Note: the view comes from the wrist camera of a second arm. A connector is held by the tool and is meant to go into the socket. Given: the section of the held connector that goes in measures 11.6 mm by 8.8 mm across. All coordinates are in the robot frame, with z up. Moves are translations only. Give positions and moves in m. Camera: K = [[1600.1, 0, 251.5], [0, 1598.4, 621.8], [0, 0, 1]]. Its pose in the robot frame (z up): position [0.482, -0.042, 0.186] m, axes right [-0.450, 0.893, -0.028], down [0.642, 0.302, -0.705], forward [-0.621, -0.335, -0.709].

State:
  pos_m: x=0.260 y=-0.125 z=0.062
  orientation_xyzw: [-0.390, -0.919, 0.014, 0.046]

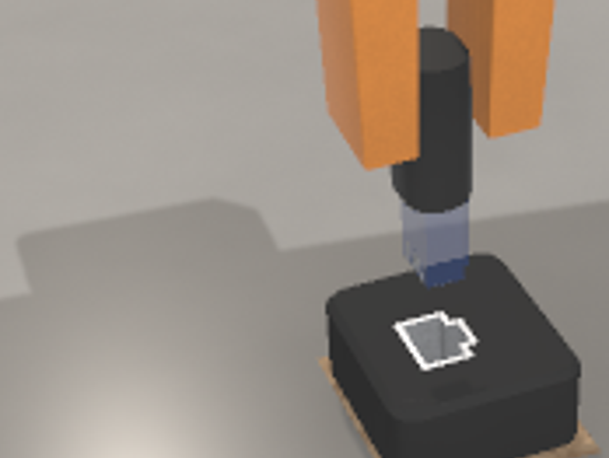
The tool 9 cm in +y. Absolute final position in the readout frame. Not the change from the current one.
x=0.260 y=-0.035 z=0.062
